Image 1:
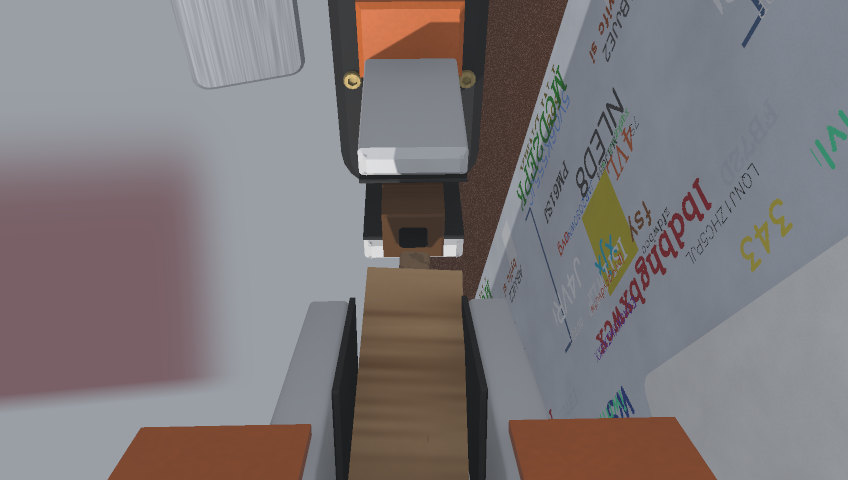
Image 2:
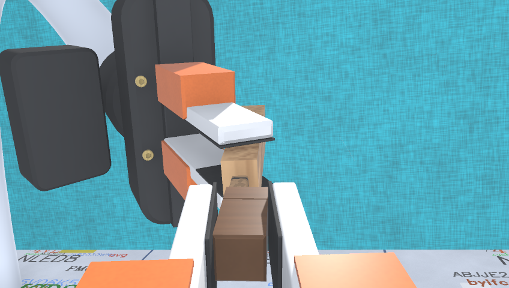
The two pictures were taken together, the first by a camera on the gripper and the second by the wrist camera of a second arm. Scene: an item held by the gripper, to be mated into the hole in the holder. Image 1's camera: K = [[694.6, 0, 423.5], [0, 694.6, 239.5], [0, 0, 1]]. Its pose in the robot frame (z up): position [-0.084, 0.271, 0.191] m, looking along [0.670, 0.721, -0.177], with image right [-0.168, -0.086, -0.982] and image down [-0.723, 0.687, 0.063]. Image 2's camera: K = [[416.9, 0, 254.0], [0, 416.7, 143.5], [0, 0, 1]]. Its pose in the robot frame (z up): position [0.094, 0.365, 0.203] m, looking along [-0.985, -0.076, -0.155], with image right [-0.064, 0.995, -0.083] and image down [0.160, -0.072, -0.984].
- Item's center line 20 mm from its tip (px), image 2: (244, 164)
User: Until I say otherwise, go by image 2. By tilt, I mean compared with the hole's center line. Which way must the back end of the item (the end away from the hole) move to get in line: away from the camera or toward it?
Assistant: Away from the camera
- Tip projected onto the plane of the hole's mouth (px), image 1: (413, 224)
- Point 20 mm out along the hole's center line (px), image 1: (415, 335)
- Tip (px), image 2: (238, 192)
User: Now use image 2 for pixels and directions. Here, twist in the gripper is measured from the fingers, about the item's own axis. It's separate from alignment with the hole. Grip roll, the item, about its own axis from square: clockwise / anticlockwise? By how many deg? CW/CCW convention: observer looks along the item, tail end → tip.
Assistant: 2° clockwise
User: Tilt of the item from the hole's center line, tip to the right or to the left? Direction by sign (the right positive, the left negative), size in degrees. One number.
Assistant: 0
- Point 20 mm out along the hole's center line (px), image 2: (252, 175)
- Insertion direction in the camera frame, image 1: [-0.03, -0.73, 0.69]
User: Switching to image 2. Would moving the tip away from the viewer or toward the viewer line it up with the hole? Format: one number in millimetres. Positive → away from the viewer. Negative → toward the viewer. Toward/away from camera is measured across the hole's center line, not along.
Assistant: -0.6
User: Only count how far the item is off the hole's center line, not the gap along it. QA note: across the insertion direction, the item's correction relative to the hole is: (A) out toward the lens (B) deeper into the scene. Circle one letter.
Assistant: A
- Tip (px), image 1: (414, 261)
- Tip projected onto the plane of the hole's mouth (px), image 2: (235, 205)
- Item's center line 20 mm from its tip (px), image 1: (411, 371)
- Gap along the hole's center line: 8.0 mm
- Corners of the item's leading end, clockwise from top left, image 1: (399, 250), (430, 251), (428, 271), (399, 270)
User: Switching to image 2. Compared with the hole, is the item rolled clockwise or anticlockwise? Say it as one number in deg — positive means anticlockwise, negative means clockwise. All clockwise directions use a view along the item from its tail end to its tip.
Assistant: -2
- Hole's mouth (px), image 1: (413, 237)
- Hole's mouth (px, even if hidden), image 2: (247, 205)
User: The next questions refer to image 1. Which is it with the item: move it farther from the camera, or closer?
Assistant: Move it farther from the camera, 3.1 mm.
